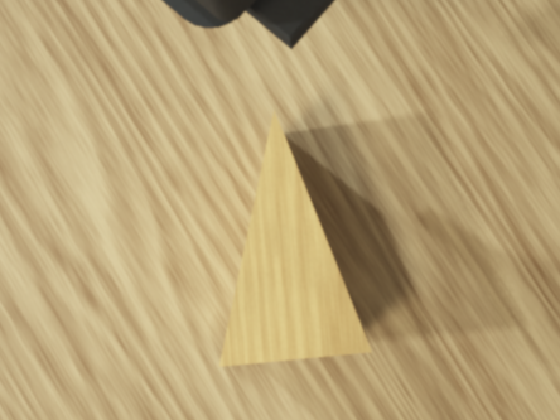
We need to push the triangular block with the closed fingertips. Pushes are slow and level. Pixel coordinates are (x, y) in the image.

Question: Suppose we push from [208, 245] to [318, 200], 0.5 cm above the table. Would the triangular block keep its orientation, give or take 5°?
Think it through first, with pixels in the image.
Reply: In the image, it goes mostly right.
The center of mass is at [291, 271].
The push's line passes above the center of mass.
Pushing right, above the center of mass, turns it clockwise.
Answer: No.
